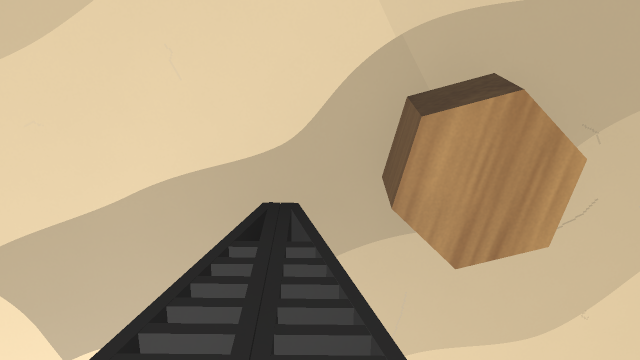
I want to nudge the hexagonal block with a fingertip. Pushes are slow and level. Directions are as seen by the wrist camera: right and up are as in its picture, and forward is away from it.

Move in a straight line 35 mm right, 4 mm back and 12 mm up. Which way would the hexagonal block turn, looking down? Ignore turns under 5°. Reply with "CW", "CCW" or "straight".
straight
